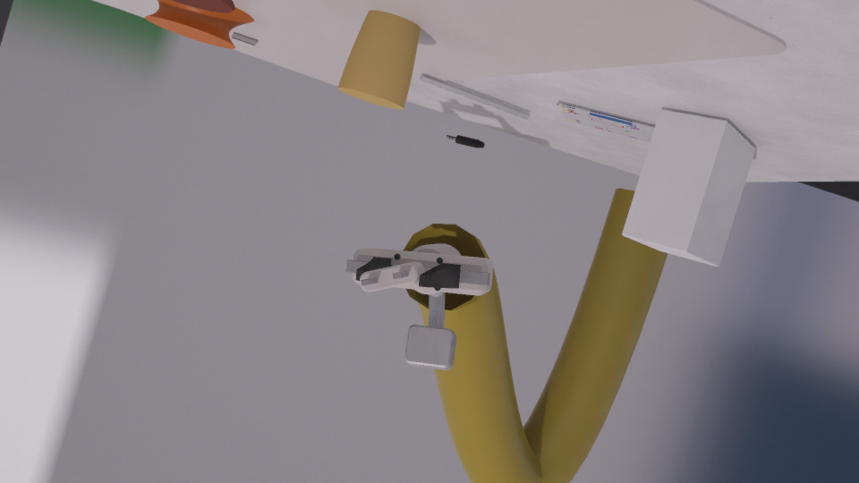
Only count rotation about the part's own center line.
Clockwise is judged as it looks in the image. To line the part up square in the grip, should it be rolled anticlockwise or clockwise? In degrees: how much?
17° clockwise

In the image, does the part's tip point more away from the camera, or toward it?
Toward

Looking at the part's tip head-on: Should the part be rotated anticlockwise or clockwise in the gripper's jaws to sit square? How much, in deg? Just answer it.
17° clockwise

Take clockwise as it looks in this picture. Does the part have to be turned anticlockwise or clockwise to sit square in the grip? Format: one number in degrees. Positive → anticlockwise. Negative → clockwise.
-17

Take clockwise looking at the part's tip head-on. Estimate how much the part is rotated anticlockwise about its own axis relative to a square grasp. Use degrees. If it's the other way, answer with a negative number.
17
